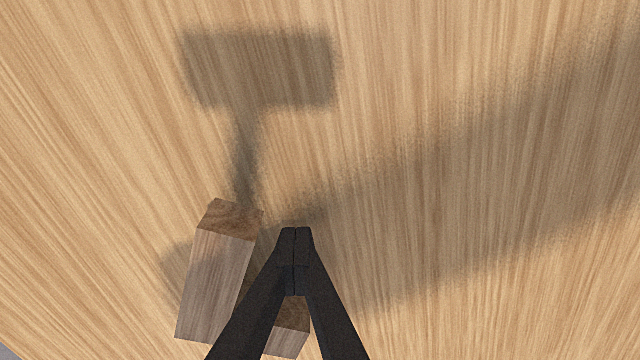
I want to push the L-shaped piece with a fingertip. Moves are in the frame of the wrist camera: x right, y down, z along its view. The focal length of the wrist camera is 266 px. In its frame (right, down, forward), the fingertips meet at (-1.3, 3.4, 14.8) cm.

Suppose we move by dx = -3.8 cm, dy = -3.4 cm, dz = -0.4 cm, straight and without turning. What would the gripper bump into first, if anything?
The L-shaped piece
